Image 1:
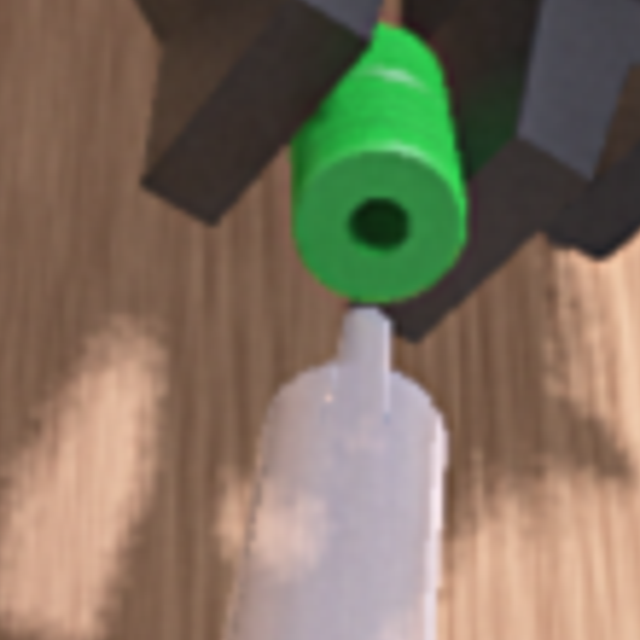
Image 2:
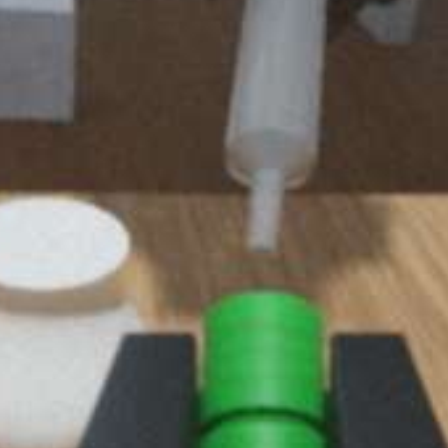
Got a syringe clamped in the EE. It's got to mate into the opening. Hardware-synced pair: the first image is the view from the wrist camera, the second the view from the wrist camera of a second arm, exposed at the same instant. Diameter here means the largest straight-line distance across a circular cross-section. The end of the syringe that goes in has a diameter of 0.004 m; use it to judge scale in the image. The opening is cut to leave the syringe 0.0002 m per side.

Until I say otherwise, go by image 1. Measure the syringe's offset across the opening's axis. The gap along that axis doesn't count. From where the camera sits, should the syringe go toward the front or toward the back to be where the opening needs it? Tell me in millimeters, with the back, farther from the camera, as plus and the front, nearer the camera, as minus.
-2.3 mm
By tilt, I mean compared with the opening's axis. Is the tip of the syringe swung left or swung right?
It's swung right.
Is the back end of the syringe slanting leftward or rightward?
It slants leftward.
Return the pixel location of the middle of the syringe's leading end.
x=366, y=329
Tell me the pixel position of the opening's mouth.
x=378, y=226
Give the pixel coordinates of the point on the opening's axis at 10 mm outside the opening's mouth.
x=385, y=295
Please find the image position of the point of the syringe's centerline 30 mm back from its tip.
x=333, y=603
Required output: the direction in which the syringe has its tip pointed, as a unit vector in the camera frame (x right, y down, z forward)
[0.09, -0.56, 0.82]
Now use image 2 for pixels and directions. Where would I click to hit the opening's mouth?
x=263, y=321
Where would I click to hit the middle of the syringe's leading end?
x=260, y=254
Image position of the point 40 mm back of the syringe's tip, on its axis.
x=284, y=19
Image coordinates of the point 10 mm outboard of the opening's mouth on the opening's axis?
x=263, y=239
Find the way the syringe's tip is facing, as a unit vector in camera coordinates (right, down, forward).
[-0.08, 0.77, -0.63]
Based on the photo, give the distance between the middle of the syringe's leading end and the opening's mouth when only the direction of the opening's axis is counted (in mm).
9.9 mm
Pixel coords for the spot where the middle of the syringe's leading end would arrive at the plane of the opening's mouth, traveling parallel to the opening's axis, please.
x=260, y=334
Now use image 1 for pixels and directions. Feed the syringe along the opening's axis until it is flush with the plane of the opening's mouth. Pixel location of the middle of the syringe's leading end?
x=360, y=259
